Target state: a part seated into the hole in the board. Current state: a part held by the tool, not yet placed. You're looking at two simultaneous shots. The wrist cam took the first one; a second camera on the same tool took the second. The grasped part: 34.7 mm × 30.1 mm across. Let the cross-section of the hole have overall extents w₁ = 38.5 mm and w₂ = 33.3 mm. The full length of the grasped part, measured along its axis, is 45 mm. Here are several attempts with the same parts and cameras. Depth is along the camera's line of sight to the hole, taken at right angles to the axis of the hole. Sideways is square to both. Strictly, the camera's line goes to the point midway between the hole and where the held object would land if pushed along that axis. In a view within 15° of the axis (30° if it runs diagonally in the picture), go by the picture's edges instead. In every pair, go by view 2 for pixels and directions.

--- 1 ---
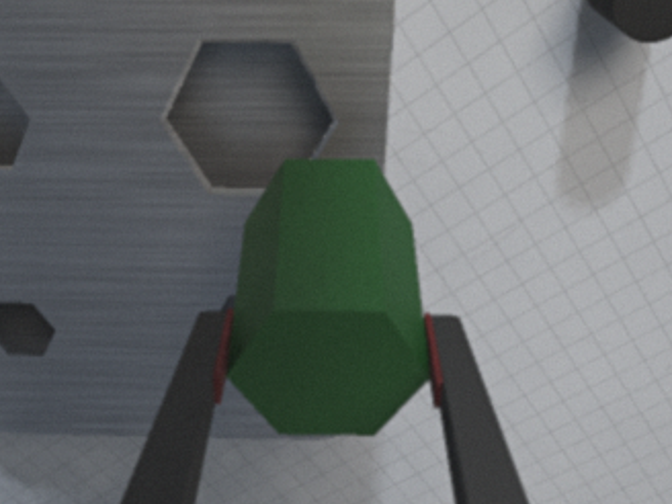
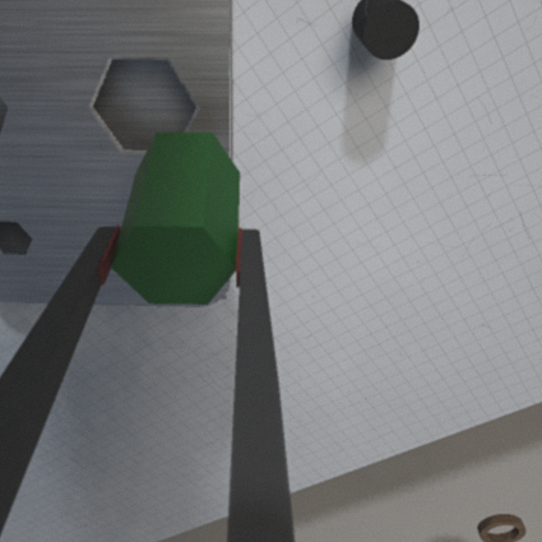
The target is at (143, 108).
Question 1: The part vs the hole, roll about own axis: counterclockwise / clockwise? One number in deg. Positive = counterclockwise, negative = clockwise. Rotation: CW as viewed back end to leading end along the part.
0
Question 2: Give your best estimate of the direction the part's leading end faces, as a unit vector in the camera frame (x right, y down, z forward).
[0.03, -0.72, 0.69]

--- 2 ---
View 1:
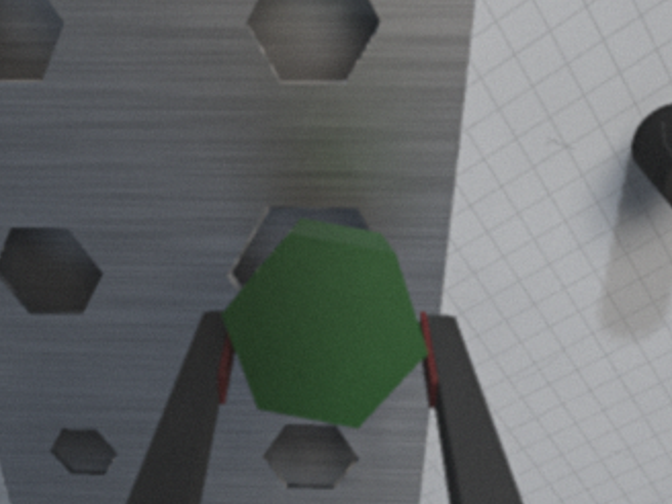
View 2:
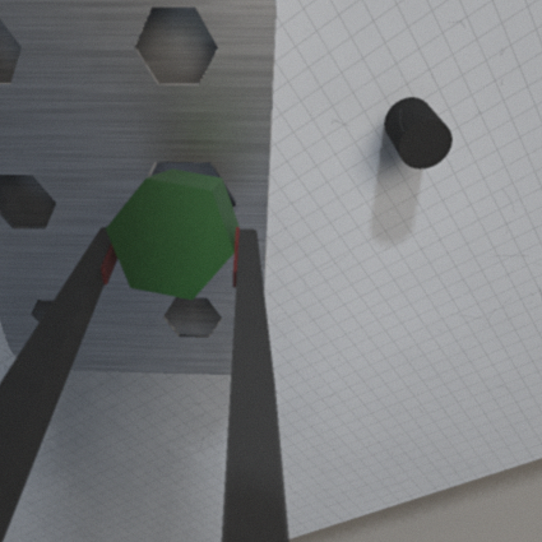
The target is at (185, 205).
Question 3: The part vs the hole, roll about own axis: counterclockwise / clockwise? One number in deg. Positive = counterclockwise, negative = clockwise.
-10
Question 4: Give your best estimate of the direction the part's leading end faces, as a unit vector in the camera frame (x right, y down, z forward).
[0.05, -0.24, 0.97]
